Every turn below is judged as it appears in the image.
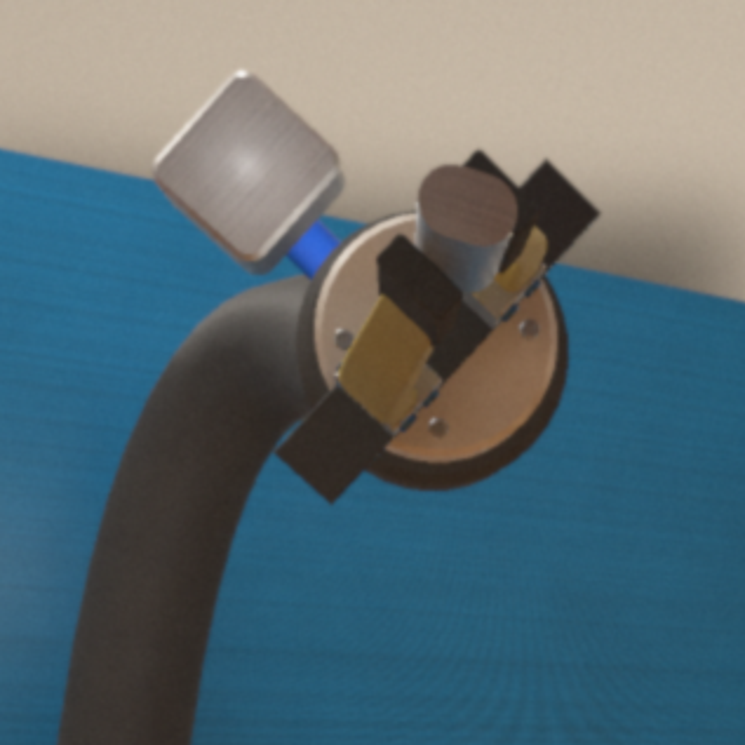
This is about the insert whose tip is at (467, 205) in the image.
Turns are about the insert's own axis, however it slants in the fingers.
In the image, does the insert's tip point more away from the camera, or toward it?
Toward
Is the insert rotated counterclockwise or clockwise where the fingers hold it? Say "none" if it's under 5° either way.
Counterclockwise
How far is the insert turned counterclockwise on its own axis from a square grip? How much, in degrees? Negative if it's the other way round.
+27
